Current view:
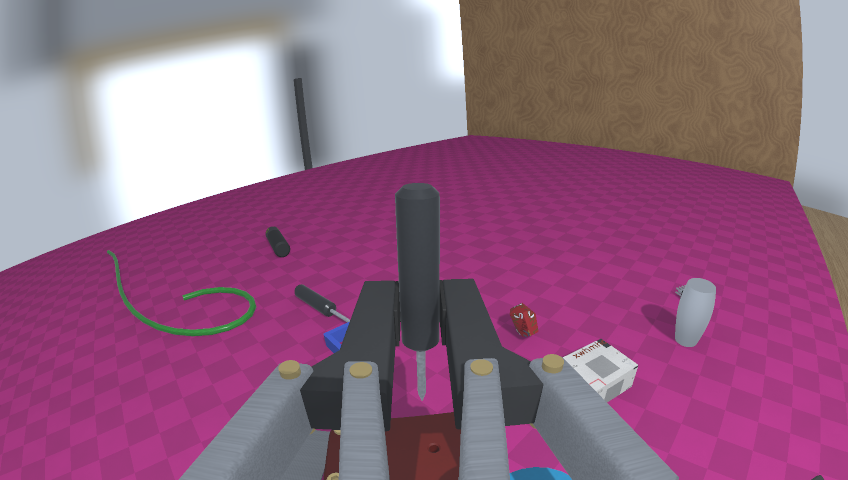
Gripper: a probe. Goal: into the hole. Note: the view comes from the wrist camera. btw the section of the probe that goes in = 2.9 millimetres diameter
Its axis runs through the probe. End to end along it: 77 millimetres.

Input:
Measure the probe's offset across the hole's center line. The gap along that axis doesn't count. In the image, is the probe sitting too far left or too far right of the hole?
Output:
Left
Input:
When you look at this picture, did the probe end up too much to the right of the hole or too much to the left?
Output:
left
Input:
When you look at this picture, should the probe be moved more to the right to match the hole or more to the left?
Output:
right
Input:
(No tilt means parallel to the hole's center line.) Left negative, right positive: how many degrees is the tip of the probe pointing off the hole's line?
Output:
-3°
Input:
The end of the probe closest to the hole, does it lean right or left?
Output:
It leans left.
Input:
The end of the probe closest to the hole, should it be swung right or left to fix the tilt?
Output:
It should be swung right.
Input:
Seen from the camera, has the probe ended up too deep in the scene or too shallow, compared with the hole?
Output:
Too deep
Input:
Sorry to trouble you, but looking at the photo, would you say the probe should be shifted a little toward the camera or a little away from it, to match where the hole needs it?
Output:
toward
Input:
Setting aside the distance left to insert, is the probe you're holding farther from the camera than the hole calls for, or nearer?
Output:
Farther
